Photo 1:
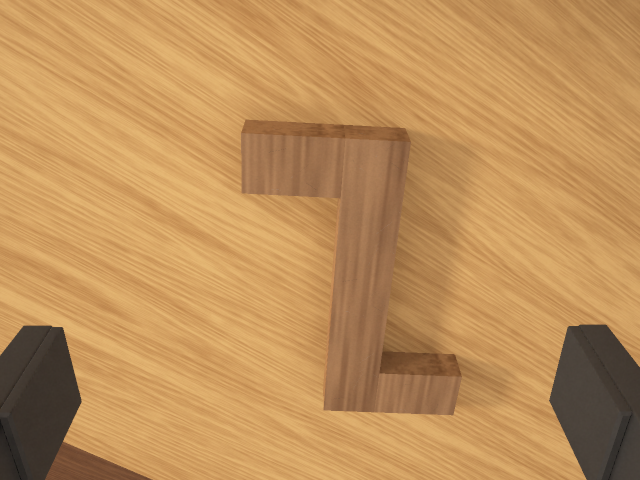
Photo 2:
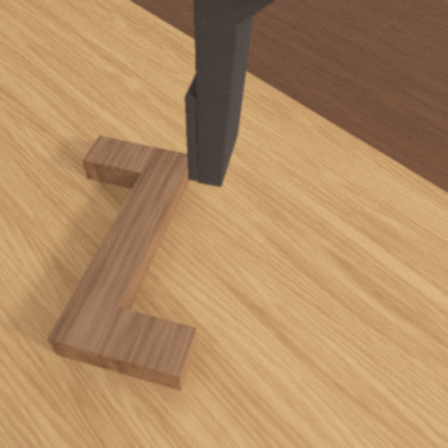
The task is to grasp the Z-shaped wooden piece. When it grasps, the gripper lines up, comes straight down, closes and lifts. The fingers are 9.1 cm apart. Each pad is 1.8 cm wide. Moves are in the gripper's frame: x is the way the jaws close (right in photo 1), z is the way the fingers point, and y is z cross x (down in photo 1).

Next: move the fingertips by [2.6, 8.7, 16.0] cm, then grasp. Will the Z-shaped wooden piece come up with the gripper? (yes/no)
yes
